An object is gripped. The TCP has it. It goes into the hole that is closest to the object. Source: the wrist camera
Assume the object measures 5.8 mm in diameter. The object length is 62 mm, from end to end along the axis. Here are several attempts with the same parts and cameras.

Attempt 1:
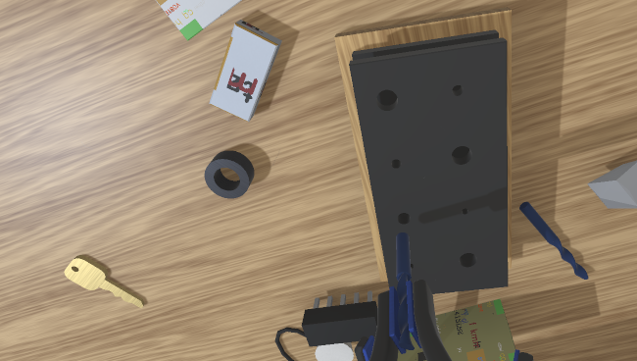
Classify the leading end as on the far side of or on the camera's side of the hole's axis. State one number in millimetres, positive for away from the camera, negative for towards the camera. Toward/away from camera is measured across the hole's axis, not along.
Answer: 3.2

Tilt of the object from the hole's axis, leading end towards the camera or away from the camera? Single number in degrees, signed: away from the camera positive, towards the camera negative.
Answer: 0

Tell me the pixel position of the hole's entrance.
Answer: (403, 218)

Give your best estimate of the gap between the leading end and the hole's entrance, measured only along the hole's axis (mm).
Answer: 10.1

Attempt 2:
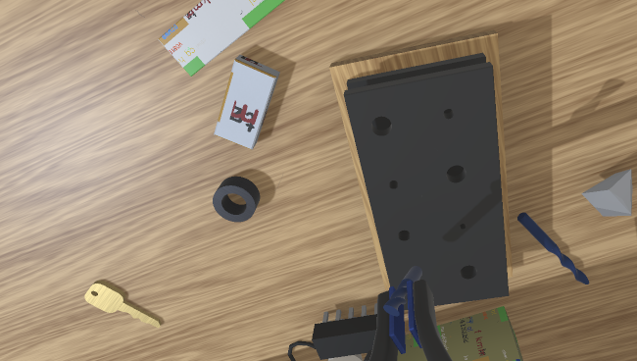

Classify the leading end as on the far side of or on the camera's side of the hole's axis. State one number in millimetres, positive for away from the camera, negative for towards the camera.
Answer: 8.5

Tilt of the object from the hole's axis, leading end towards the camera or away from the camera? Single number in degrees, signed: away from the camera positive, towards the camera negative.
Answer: 28

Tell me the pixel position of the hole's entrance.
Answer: (404, 235)

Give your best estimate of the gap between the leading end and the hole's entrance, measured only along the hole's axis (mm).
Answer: 17.0
